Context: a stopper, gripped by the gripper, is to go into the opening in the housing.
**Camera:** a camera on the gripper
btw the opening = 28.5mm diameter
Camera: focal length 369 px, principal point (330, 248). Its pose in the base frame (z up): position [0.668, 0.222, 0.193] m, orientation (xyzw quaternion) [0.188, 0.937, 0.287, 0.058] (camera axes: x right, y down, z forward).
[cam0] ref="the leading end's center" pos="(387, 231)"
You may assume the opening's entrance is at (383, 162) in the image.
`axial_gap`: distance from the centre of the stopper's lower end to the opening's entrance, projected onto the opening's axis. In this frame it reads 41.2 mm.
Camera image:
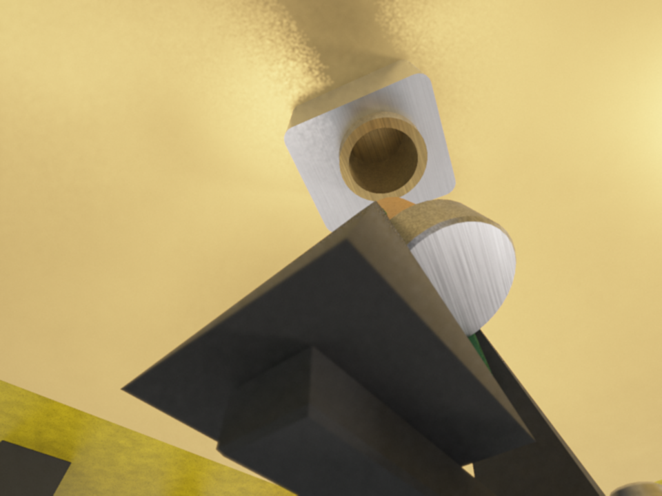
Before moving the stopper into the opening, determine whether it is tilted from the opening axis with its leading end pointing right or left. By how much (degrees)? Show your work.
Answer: Leading end at (387, 231)
30 mm back along its center line: (435, 276)
If it were straight, that would be at (401, 290)
The difference has a component of 36.7 px right
At about 3.87 px/mm, that's 36.7 / 3.87 = 9.5 mm
Its back end leans asin(9.5 / 30) = 18° that way, so its leading end points left
So: Left, 18°
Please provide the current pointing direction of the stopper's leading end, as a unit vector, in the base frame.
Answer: [0.32, -0.01, -0.95]
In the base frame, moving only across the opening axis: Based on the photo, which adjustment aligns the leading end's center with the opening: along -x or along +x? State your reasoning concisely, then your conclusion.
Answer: Move right ≈ 5.3 mm, along [-1.00, 0.07, 0.00]
Move to the far side ≈ -6.7 mm, along [0.07, 1.00, 0.00]
x: 5.3 × -1.0 + -6.7 × 0.07 = -5.8 mm
So: -x
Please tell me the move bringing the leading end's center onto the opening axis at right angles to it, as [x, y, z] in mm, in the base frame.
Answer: [-5.8, -6.3, 0.0]
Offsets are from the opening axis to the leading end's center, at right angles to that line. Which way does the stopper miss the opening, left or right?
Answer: left
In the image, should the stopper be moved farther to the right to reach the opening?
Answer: Yes
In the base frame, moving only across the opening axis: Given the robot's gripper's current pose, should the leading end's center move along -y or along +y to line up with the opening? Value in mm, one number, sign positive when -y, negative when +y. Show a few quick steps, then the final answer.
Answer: Move right ≈ 5.3 mm, along [-1.00, 0.07, 0.00]
Move to the far side ≈ -6.7 mm, along [0.07, 1.00, 0.00]
y: 5.3 × 0.07 + -6.7 × 1.0 = -6.3 mm
So: 6.3
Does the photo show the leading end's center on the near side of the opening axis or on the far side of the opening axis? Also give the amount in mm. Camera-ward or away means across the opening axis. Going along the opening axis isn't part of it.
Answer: Far side, 6.7 mm
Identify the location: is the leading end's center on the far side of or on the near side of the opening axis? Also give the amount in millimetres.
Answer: Far side, 6.7 mm
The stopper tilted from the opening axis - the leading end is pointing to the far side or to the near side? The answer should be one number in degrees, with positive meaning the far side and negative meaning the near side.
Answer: 1
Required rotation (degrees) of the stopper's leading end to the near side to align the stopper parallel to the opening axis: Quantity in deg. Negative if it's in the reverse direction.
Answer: 1
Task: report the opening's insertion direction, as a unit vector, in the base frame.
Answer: [0.00, 0.00, -1.00]
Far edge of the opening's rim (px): (391, 192)
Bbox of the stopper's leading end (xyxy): [353, 197, 419, 262]
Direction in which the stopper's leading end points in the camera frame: [-0.30, -0.44, 0.85]
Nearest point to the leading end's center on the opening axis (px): (398, 209)
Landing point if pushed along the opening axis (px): (374, 180)
